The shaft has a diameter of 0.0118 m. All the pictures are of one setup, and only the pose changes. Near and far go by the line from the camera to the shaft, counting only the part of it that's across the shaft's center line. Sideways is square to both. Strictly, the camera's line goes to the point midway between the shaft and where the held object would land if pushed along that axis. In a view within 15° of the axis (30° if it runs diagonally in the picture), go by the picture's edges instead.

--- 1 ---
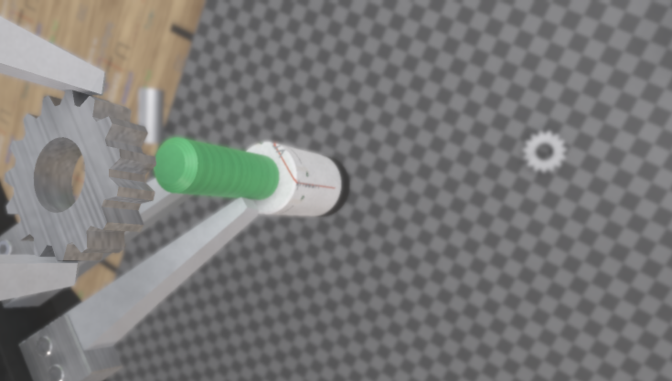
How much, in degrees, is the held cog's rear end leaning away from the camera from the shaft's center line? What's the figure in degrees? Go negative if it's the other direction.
3
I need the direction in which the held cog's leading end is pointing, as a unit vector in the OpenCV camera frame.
[0.45, 0.06, 0.89]
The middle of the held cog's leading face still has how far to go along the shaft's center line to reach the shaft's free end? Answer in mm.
20.9 mm

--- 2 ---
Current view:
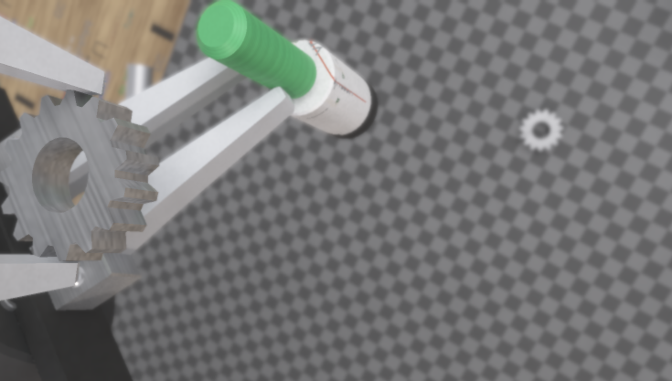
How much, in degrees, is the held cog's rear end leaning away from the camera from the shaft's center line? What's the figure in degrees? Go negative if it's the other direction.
0
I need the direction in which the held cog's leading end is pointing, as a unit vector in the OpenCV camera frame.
[0.37, 0.05, 0.93]
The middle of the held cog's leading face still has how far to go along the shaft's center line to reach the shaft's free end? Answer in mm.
17.0 mm

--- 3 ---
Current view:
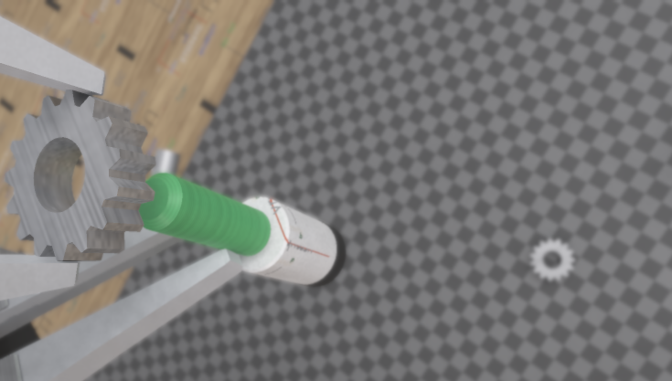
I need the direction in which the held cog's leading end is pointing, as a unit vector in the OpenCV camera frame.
[0.45, 0.06, 0.89]
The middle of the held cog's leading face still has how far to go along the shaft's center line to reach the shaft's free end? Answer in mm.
13.3 mm

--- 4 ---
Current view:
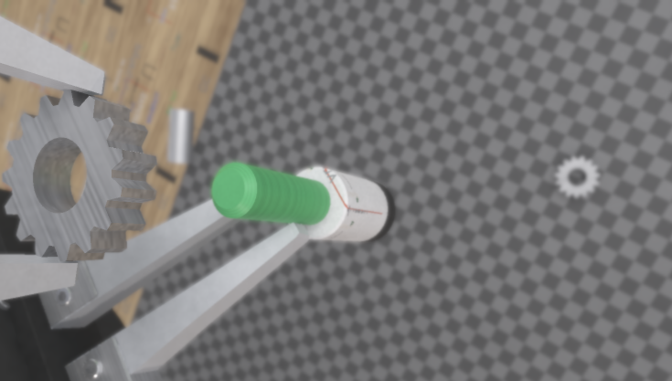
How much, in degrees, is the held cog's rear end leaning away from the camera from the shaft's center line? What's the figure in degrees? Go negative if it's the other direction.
-2
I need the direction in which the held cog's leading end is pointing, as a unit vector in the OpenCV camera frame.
[0.42, 0.02, 0.91]
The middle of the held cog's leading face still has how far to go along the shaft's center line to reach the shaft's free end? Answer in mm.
25.8 mm

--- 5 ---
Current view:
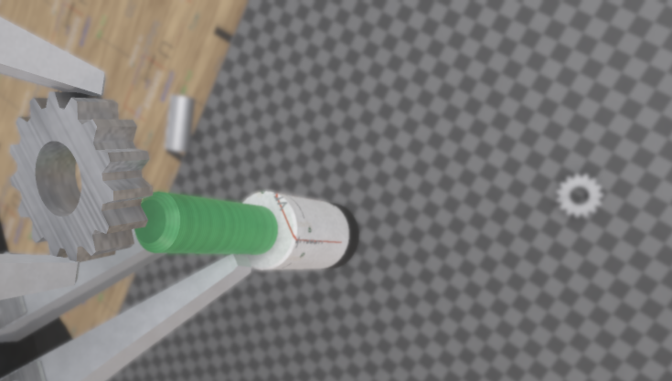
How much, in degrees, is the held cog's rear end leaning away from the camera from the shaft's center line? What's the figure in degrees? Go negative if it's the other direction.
3
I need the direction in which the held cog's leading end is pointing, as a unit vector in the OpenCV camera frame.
[0.52, -0.14, 0.84]
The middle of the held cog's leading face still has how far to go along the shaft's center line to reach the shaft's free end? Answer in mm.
10.9 mm

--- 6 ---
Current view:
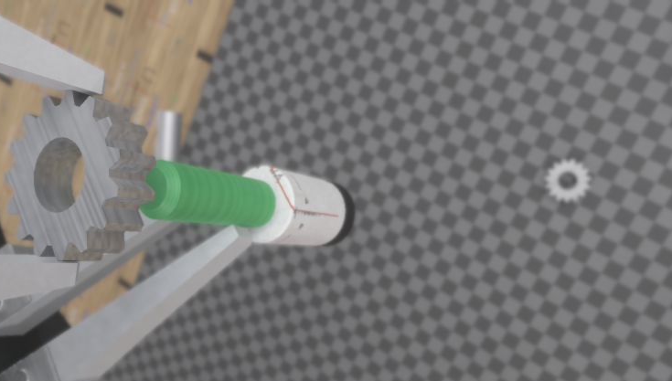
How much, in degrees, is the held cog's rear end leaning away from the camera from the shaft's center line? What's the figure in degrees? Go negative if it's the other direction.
0
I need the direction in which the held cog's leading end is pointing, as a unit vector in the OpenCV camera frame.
[0.45, 0.06, 0.89]
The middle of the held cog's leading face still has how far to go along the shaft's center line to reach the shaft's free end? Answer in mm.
12.3 mm

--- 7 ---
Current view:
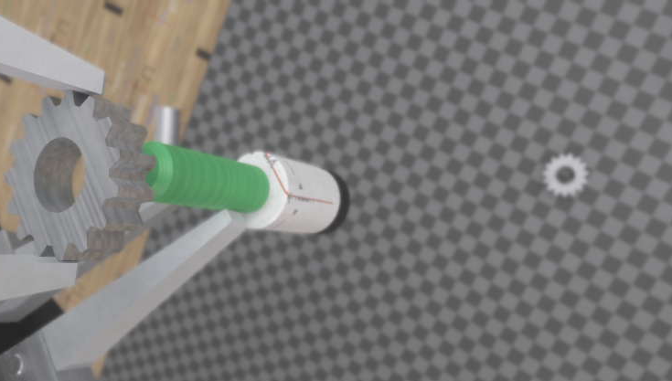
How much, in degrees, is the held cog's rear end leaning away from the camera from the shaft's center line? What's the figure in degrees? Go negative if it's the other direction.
0
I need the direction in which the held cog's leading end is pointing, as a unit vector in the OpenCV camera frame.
[0.45, 0.06, 0.89]
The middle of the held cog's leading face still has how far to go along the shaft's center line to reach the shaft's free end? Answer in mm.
11.5 mm

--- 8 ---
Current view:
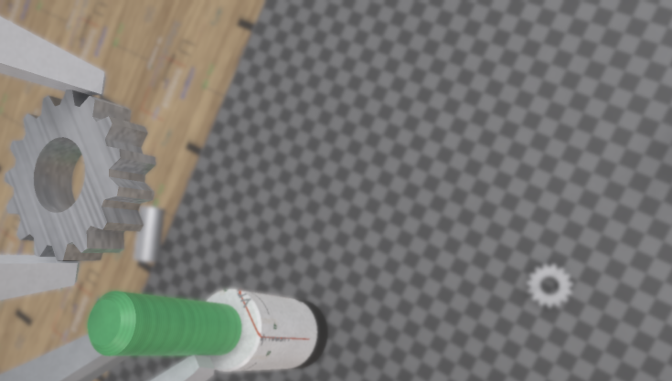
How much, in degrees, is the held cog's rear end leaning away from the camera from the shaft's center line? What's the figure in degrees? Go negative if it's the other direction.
0
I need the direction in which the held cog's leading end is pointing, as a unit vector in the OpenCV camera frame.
[0.45, 0.06, 0.89]
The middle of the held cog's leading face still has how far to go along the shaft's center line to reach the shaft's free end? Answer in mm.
8.3 mm
